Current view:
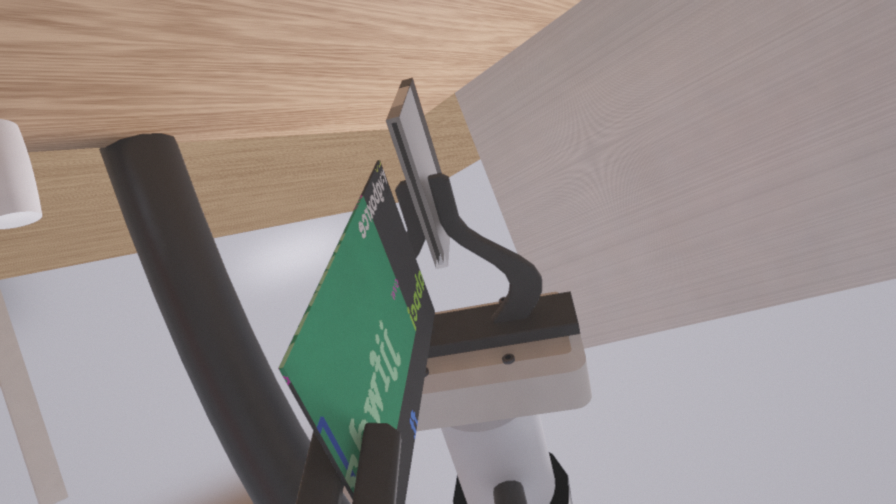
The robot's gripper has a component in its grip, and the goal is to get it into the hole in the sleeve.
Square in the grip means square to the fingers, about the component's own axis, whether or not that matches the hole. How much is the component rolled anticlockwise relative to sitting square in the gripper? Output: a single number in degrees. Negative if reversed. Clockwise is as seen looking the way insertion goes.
17
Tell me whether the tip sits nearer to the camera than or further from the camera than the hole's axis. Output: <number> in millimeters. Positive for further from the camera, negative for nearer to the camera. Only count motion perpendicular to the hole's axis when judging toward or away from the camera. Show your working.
Tip at [408, 240], hole at [419, 198]
Gap along the axis ≈ 24.8 mm
Pushed straight in, it lands at [415, 203]
Its miss has a component of 5.9 px further from the camera
Scale that way ≈ 2.63 px/mm
Offset = 5.9 / 2.63 = 2.2 mm
=> 2.2
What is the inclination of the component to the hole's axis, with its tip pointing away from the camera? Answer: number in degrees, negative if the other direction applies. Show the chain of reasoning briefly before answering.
If it were straight, the component would be seen about 31° from end-on
It's seen about 31° from end-on
Its back end leans 31 - 31 = 0°
=> 0
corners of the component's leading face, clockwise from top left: [378, 164], [381, 163], [434, 306], [431, 307]
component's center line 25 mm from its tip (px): [395, 286]
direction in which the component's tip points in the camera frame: [0.07, -0.51, 0.86]
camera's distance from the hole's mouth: 19.6 cm
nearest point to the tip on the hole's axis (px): [412, 234]
